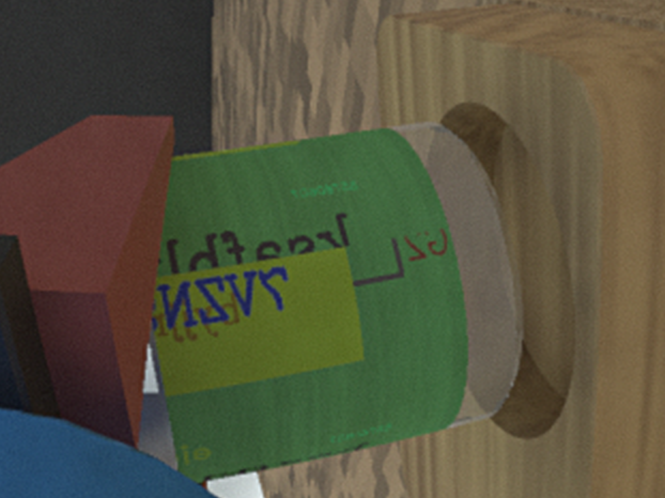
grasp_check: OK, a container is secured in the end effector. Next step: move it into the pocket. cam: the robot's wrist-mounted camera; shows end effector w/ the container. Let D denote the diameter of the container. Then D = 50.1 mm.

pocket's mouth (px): (487,272)
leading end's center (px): (458,269)
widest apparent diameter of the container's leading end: 276 px
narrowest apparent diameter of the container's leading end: 102 px
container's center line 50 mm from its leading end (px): (155,324)
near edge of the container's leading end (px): (515,256)
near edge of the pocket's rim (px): (567,256)
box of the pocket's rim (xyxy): [423, 102, 575, 438]
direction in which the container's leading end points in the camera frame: [0.95, -0.12, 0.28]
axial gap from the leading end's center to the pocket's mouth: 7.3 mm
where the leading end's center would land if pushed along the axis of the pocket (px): (498,261)
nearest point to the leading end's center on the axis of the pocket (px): (449,281)

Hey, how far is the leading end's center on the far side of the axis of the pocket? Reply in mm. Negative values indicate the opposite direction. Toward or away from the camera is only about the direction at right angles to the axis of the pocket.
-5.5

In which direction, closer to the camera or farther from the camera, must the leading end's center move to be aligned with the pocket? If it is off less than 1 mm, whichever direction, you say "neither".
farther

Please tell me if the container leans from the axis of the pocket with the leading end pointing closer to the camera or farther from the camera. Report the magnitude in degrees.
0 degrees

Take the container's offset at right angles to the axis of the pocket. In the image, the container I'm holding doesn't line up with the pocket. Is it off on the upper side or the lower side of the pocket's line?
upper
